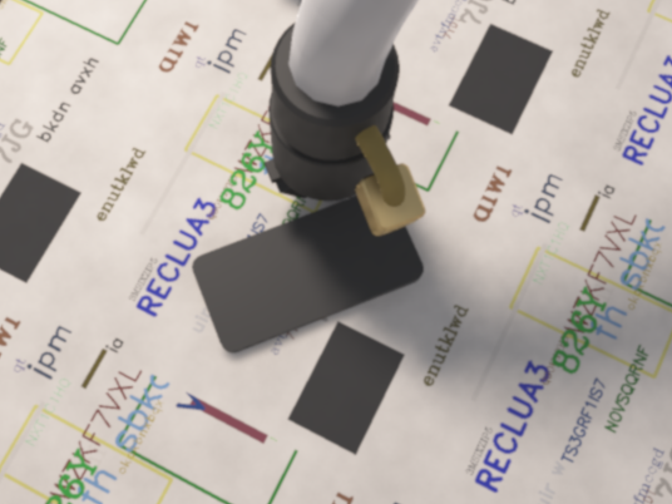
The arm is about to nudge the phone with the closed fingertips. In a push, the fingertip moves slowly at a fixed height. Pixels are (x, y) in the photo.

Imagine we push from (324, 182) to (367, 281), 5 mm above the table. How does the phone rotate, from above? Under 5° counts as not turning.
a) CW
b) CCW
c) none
a
